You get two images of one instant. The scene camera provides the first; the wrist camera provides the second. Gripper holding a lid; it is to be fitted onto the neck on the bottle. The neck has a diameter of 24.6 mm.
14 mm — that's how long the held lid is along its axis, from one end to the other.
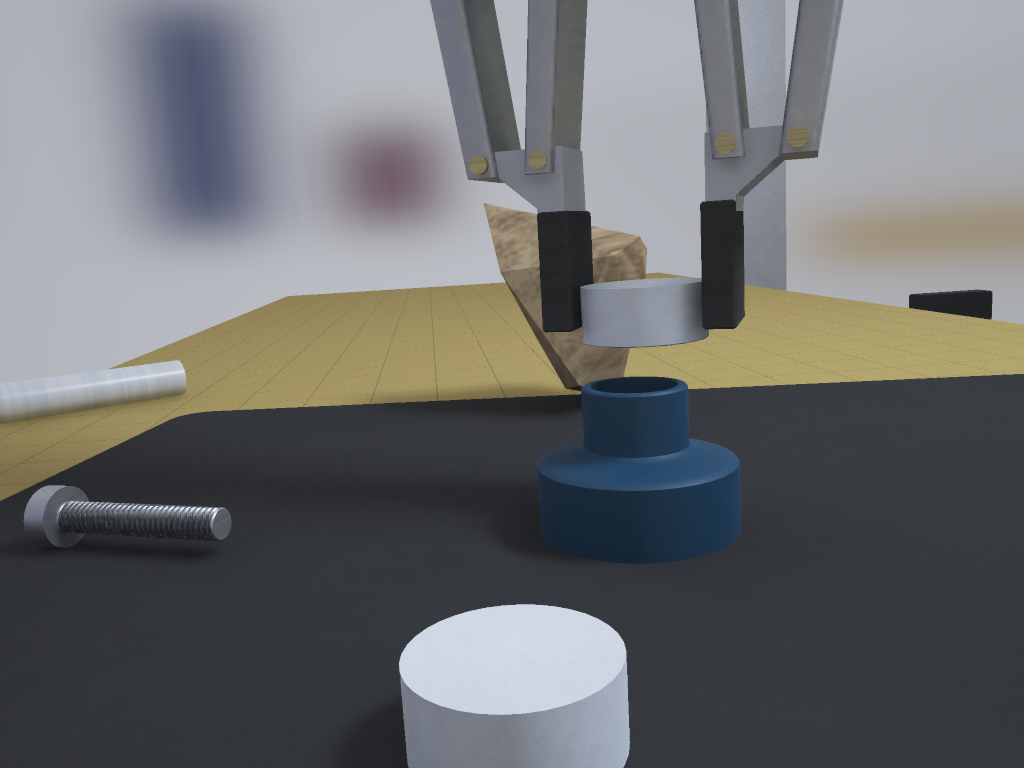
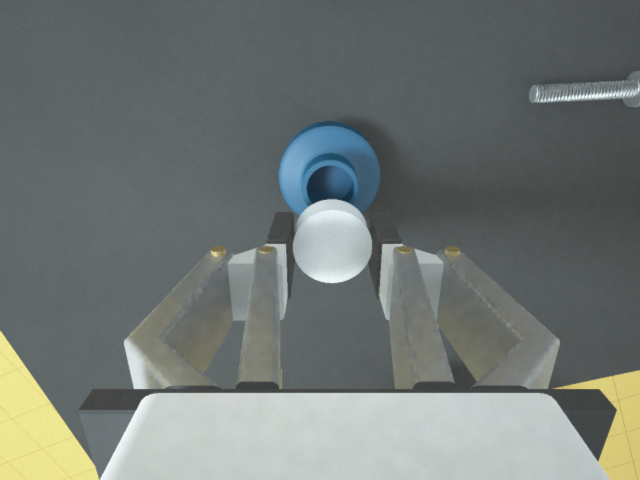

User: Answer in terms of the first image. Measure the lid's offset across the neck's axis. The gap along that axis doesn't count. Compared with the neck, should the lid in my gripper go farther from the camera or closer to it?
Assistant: It should go closer to the camera.

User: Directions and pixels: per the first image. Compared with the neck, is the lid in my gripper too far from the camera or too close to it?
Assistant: It's too far from the camera.

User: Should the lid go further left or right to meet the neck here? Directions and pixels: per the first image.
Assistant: left

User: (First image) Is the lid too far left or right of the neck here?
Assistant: right

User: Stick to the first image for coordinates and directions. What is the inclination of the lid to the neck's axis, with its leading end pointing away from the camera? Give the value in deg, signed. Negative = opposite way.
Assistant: 0

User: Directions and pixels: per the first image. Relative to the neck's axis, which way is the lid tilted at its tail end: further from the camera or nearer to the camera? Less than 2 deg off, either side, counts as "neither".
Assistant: neither
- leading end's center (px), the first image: x=645, y=338
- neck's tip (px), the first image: x=634, y=385
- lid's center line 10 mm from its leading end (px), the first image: x=643, y=298
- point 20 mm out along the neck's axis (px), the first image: x=631, y=298
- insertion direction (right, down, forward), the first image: [0.06, 0.98, 0.17]
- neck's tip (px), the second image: x=330, y=188
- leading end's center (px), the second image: x=331, y=234
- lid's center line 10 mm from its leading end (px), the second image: x=332, y=243
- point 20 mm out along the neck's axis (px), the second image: x=331, y=203
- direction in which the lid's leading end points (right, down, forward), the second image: [-0.01, -0.39, 0.92]
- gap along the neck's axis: 8 mm
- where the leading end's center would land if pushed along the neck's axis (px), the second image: x=330, y=227
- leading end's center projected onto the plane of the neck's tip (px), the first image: x=646, y=372
